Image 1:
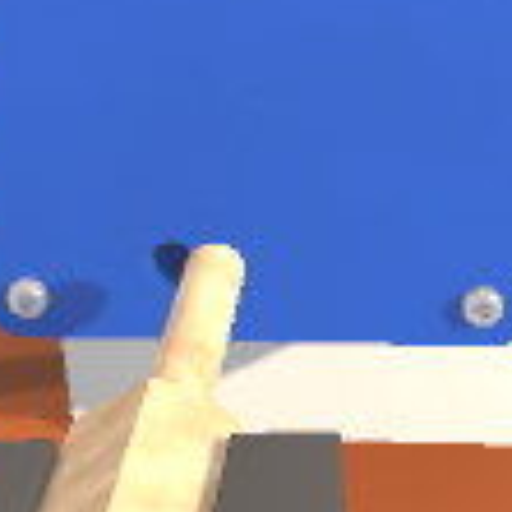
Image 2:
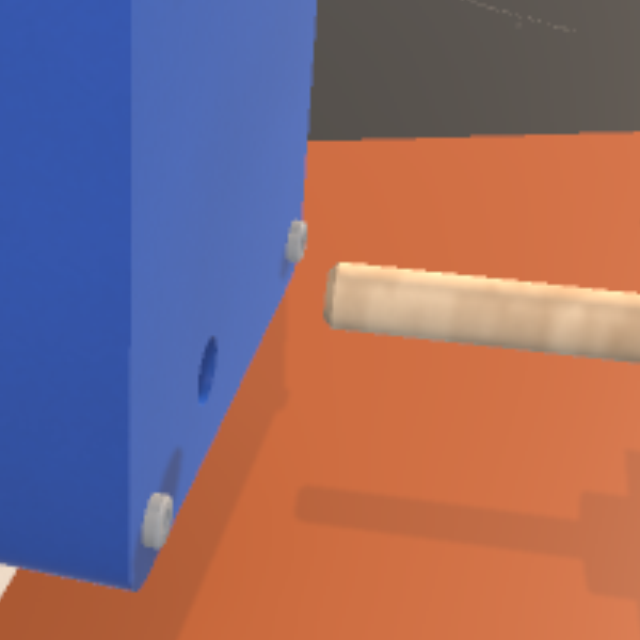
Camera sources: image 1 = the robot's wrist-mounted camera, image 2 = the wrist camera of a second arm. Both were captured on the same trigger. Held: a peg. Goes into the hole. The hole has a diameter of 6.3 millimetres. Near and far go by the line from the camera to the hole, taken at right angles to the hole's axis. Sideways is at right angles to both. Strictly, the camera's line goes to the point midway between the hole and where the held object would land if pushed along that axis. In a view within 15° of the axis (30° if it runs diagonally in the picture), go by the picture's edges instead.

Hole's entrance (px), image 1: (173, 267)
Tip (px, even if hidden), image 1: (216, 265)
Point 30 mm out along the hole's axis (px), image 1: (90, 425)
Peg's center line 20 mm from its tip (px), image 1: (185, 370)
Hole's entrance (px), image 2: (207, 371)
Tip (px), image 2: (327, 294)
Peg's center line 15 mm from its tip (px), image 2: (496, 313)
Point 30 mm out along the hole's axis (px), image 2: (550, 429)
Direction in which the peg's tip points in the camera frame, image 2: [-0.98, -0.12, 0.15]
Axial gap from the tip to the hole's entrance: 8.9 mm
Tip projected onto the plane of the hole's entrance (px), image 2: (230, 279)
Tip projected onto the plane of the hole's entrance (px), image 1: (234, 225)
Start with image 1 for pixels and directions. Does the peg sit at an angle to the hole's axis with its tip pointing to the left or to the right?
Left
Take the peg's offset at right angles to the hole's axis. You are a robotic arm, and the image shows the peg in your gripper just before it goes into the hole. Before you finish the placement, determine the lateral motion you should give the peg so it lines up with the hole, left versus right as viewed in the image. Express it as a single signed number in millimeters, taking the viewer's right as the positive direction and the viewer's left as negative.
-4.0 mm
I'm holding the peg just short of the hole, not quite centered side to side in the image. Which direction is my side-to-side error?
Rightward.
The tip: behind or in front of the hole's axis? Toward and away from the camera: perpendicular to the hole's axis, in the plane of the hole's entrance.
In front
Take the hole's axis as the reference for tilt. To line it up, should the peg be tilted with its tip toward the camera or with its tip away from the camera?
Tilt it 3° with its tip toward the camera.
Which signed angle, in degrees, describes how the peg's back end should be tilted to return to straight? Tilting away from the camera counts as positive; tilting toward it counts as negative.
+3°
